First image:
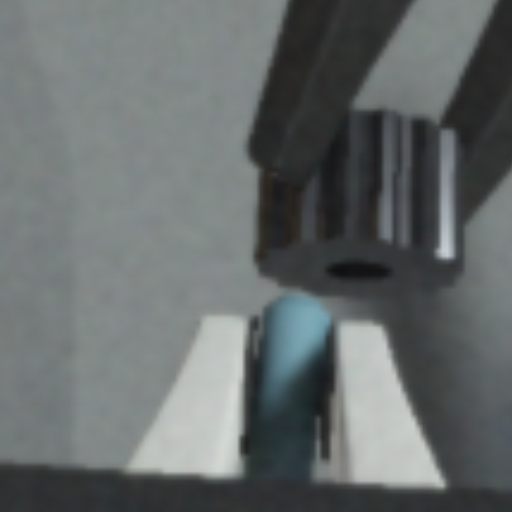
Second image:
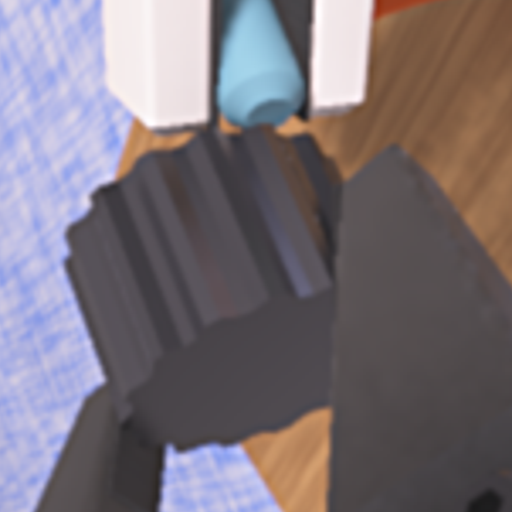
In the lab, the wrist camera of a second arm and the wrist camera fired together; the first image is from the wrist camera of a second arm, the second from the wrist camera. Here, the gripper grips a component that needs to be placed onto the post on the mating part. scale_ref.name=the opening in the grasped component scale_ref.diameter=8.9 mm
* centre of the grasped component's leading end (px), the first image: (358, 271)
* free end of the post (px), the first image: (297, 300)
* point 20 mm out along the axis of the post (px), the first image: (313, 155)
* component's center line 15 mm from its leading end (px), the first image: (362, 166)
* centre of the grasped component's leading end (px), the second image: (202, 219)
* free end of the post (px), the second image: (269, 115)
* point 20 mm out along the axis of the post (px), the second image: (335, 287)
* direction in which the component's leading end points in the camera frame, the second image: [-0.37, -0.85, 0.38]
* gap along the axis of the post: 6.8 mm
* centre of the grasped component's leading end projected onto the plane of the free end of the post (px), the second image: (182, 164)
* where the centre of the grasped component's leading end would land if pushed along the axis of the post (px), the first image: (353, 319)

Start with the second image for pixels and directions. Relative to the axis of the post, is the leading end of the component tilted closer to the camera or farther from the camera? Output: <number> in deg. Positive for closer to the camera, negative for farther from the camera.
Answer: +0.7

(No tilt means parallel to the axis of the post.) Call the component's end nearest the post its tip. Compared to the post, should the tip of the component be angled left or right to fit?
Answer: Right.

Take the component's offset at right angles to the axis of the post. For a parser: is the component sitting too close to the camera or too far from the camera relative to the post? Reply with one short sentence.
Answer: It is too far from the camera.

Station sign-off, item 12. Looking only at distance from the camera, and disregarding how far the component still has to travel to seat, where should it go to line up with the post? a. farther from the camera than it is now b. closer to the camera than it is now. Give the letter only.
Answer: b

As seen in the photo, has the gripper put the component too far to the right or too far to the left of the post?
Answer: It has put it too far to the left.
